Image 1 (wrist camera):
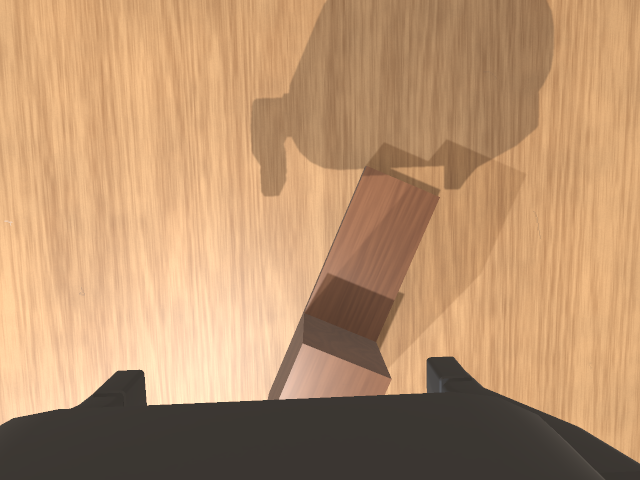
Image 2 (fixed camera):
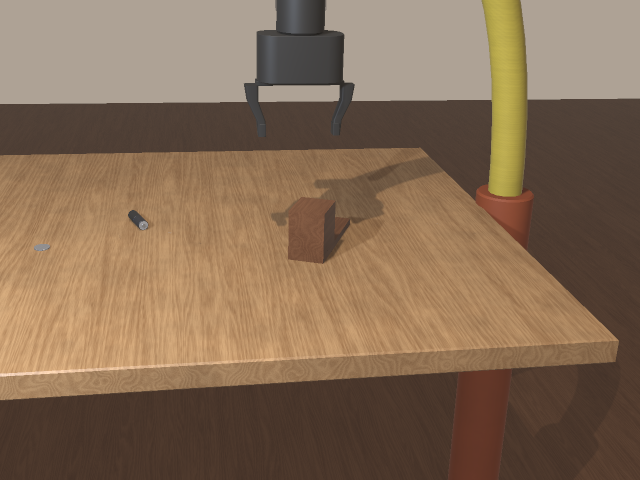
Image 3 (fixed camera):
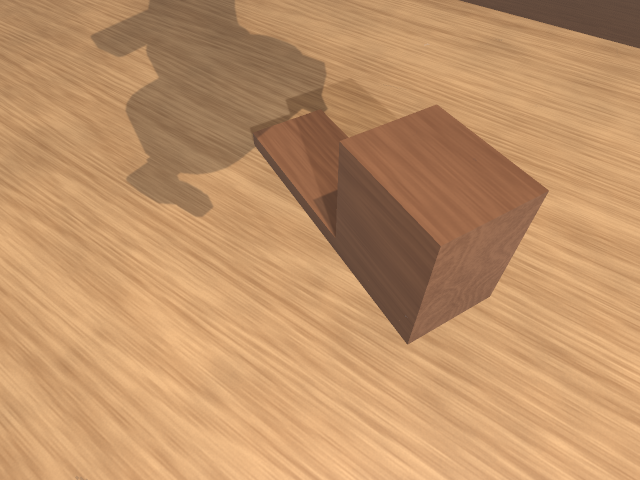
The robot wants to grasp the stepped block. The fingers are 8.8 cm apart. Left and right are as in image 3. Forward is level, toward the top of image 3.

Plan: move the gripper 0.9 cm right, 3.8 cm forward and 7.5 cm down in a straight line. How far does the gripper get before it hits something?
All the way
